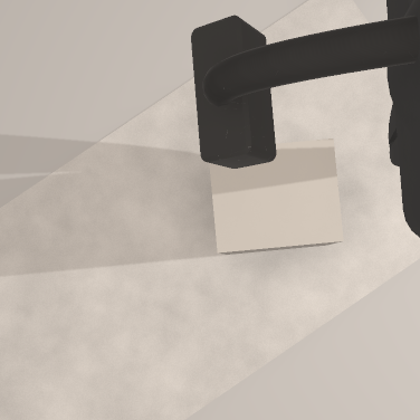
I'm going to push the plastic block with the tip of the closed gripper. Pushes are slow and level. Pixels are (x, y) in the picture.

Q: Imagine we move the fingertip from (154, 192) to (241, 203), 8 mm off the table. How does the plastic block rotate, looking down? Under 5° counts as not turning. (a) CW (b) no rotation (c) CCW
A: b
